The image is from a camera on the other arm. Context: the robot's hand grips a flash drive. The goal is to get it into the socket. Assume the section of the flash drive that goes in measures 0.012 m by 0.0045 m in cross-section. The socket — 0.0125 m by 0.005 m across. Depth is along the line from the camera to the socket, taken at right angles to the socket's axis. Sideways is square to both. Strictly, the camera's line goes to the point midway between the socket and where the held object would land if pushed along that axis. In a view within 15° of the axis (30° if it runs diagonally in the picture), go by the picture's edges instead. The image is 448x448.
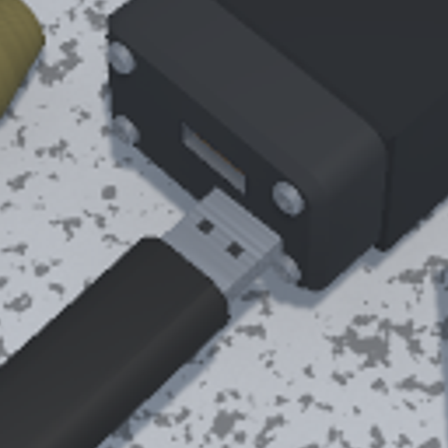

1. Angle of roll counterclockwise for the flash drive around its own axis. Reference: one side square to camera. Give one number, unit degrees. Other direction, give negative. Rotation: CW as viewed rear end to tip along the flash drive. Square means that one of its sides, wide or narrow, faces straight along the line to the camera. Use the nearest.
23

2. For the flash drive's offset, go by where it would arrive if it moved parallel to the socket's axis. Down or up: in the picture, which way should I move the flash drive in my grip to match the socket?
up

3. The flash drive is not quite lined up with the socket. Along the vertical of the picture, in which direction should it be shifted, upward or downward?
Upward

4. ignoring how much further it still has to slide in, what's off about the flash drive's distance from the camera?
it's too close

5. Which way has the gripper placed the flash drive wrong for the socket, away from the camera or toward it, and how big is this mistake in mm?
Toward the camera, 12.1 mm.

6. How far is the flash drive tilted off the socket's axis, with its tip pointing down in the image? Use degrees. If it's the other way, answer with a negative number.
-2

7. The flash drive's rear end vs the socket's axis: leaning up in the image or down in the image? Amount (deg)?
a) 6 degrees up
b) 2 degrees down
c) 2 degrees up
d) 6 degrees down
b

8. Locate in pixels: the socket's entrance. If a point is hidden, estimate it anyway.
[213, 158]

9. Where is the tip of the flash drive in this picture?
[249, 220]

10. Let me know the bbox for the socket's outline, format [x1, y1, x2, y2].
[182, 122, 245, 194]

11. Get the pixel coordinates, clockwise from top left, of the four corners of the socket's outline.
[182, 122], [245, 175], [245, 194], [183, 142]

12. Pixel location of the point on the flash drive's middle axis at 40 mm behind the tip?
[35, 418]

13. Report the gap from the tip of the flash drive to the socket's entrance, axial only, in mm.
6.8 mm
